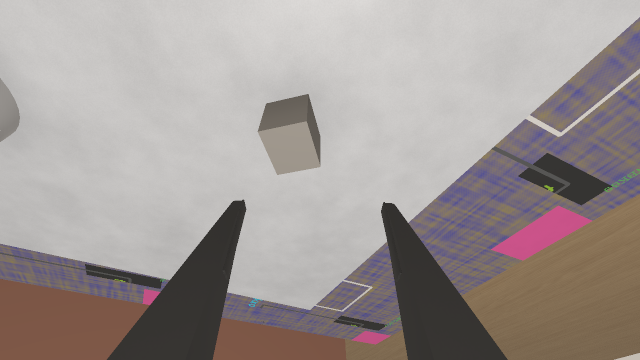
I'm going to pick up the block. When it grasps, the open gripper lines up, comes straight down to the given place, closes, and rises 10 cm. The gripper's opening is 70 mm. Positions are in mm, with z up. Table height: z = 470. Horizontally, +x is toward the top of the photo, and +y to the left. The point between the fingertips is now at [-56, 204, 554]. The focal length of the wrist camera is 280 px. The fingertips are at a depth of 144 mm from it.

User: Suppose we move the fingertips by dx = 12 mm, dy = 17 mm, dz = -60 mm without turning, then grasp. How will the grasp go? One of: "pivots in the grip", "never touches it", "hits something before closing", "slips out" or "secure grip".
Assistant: secure grip
